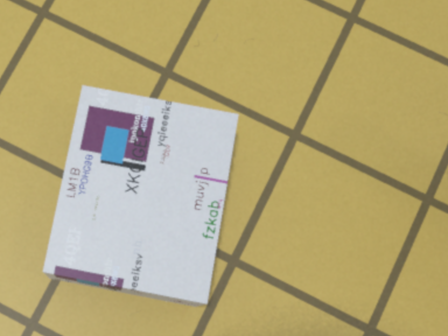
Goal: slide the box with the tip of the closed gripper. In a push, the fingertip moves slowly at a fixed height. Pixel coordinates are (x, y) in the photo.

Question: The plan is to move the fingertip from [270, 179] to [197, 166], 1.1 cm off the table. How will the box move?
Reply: It slides, and turns counterclockwise by about 15° (seen from above).
